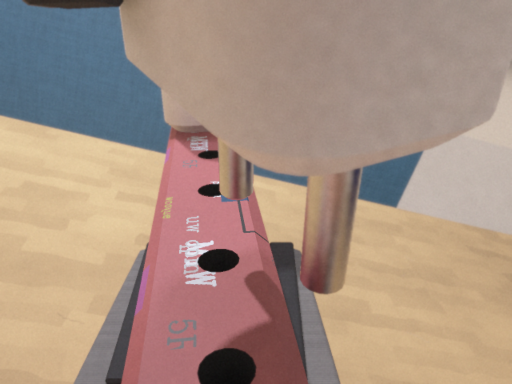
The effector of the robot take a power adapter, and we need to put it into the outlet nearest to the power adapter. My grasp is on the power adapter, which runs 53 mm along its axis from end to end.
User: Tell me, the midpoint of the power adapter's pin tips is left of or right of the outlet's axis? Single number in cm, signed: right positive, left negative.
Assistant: 0.6
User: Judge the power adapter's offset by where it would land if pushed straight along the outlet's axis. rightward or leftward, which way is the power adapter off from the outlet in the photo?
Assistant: rightward
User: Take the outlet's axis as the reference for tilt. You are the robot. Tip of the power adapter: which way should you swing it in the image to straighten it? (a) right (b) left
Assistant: a
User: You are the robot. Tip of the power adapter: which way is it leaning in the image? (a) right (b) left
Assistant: b
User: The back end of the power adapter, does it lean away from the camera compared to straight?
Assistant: No
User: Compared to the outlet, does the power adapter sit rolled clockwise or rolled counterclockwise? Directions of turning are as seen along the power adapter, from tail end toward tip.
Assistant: counterclockwise
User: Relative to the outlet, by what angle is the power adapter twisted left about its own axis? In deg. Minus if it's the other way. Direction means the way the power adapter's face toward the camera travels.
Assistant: -21
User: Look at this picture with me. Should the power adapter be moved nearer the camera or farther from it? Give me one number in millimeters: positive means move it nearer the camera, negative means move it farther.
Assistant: +2 mm
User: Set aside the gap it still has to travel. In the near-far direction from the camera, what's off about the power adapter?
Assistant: It's too far from the camera.
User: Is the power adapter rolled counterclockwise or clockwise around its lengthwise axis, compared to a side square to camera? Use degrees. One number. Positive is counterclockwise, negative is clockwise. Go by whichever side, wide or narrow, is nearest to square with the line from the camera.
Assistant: 31
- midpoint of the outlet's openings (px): [222, 305]
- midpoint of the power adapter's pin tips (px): [273, 231]
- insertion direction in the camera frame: [0.02, 0.90, 0.43]
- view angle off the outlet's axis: 50°
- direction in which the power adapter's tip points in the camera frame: [-0.01, 0.86, 0.51]
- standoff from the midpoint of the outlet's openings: 0.8 cm
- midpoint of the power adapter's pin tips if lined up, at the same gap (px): [217, 244]
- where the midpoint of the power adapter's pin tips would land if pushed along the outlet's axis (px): [273, 290]
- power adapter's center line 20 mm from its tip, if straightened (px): [272, 48]
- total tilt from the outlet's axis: 6°
